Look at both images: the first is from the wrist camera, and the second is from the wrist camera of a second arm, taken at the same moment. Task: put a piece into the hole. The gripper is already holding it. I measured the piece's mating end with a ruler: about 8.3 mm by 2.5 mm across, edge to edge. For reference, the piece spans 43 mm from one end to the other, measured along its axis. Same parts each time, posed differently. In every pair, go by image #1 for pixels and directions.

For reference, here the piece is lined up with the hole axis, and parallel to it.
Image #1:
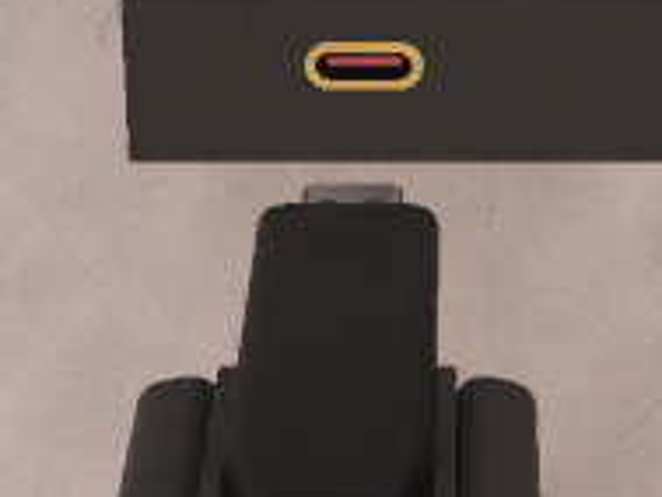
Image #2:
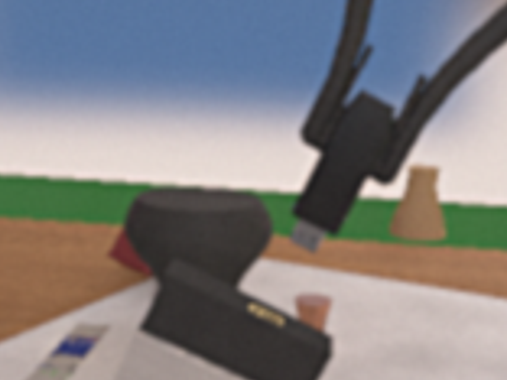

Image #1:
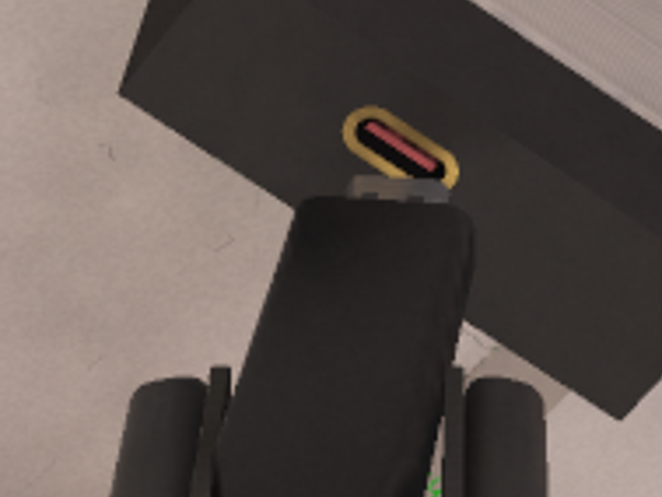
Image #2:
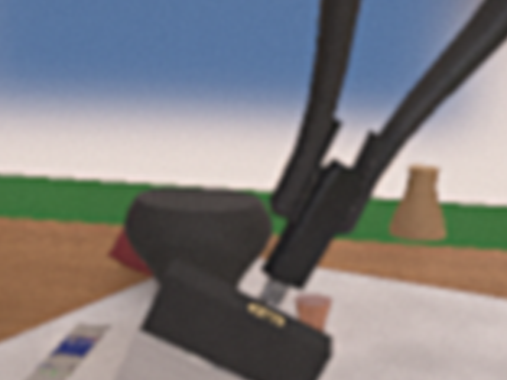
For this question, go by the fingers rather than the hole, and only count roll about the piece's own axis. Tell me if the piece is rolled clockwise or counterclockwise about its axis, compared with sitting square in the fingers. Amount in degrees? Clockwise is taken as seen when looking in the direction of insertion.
0°
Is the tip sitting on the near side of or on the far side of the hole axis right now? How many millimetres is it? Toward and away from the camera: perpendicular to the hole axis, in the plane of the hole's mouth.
1 mm to the far side
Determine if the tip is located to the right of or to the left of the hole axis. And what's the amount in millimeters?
0 mm
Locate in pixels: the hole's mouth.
(400, 151)
